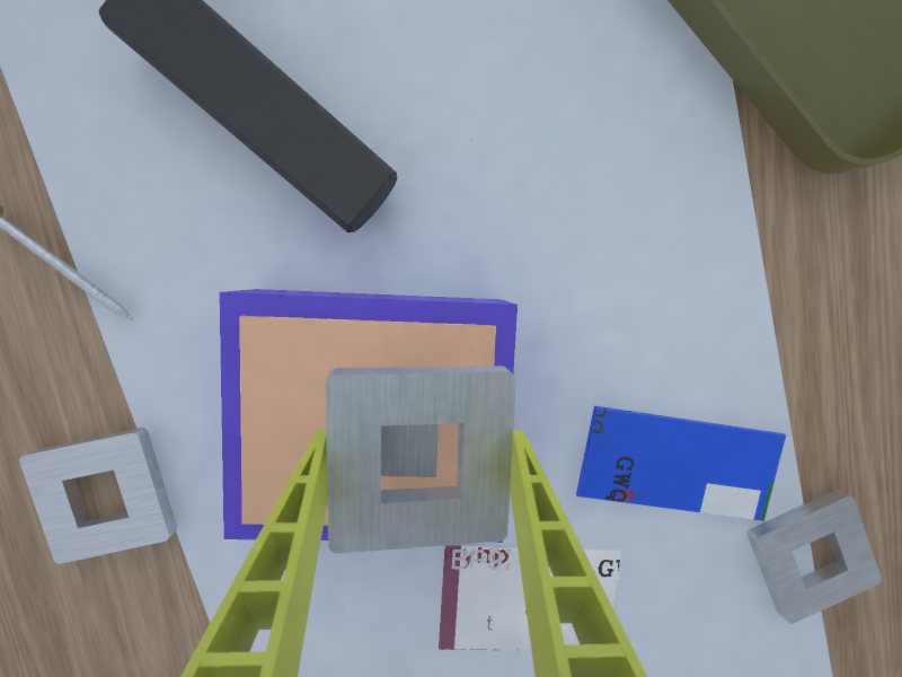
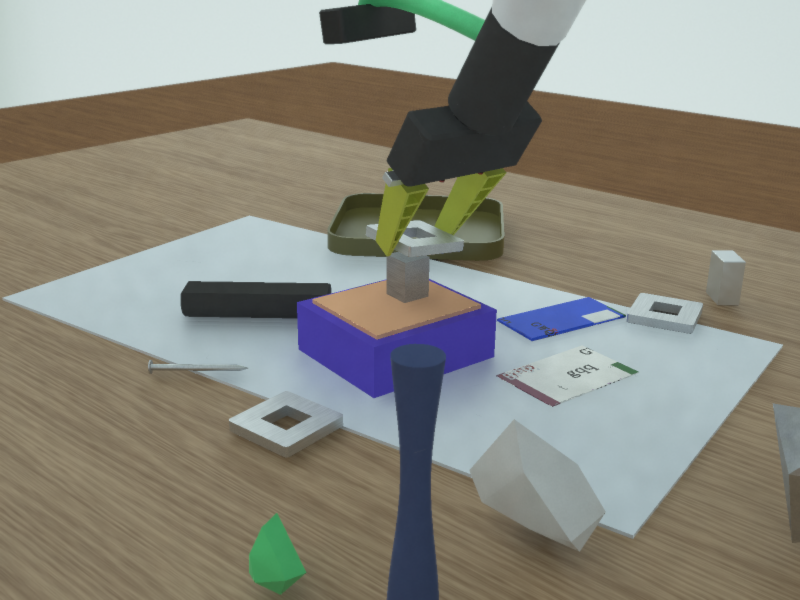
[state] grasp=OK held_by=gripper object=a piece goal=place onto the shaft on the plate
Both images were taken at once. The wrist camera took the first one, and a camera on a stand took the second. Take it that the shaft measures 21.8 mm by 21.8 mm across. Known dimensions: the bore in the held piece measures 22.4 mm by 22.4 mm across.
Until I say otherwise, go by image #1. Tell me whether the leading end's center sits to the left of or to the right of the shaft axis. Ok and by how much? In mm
Right, 5.4 mm
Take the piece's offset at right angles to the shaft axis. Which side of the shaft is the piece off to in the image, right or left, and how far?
Right, 5.4 mm
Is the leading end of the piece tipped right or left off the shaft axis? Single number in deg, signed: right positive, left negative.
-7
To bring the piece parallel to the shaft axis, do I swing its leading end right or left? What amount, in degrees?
Right, 7 degrees
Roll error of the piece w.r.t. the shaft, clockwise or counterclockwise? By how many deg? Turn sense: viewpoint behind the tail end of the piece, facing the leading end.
Counterclockwise, 1 degree
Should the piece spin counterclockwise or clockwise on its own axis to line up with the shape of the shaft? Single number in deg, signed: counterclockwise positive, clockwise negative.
-1
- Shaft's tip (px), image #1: (402, 442)
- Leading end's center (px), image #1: (419, 452)
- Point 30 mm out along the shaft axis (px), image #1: (396, 485)
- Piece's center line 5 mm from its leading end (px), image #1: (421, 459)
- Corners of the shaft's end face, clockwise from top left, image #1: (367, 407), (439, 409), (436, 477), (365, 475)
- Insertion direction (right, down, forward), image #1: [-0.06, -0.13, 0.99]
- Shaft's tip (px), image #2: (408, 255)
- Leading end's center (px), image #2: (413, 242)
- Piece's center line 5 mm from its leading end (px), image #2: (414, 236)
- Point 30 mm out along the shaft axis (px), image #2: (408, 215)
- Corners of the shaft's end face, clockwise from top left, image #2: (386, 254), (410, 248), (429, 256), (405, 262)
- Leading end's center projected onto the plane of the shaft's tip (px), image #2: (413, 254)
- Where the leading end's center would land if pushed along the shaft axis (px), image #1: (419, 442)
